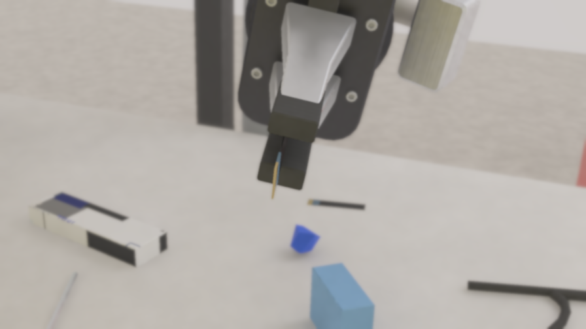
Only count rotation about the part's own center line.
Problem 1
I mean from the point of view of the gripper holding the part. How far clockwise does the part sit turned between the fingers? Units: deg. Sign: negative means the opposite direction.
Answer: 6
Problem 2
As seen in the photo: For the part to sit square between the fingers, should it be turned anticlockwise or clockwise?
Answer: clockwise
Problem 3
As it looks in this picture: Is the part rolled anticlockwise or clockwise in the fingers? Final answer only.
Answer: anticlockwise
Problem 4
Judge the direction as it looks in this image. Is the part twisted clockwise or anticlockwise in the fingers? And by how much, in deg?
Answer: anticlockwise, 6°
